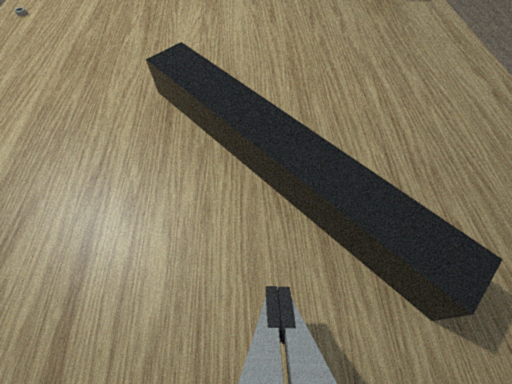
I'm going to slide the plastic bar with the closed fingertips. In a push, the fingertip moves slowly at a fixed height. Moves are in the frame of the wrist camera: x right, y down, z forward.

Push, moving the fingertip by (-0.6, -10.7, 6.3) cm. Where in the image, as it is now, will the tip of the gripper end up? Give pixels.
(261, 106)

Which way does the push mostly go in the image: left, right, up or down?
up

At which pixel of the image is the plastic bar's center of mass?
(279, 151)

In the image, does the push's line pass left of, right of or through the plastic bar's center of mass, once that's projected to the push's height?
Left of it

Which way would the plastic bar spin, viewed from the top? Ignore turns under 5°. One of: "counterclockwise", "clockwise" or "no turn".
clockwise

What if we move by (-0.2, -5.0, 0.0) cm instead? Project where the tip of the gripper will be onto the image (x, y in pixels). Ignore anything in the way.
(272, 184)

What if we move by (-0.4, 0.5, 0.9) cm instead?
(267, 295)
